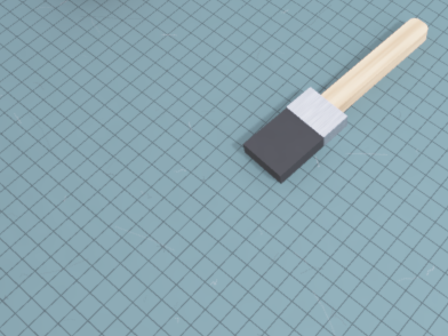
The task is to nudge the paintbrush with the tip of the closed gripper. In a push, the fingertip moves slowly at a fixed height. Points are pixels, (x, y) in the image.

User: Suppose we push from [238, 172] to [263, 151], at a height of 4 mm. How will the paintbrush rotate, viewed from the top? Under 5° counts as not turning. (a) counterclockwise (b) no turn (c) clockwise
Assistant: b
